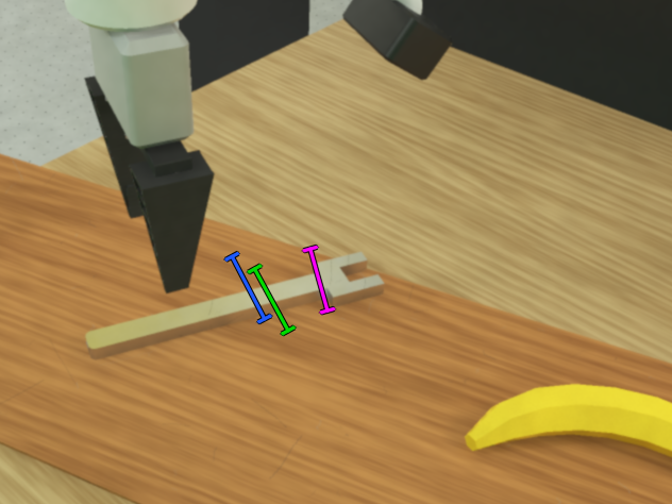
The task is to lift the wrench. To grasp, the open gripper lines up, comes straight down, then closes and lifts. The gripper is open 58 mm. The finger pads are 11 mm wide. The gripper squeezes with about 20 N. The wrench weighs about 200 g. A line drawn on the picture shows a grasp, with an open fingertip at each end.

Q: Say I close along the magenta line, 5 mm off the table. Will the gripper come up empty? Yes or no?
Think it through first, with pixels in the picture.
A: Open fingertips: (310, 248) and (327, 310)
Way in: clear.
The fingers overlap it by 4 mm from their tips.
Width at the pads: 33 mm
Once gripped, the pads press on it about 5° from head-on.
Weight: about 200 g
Center of mass: (250, 304), 47 mm horizontally from the middle of where it's gripped
The pads can hold that.
Answer: No
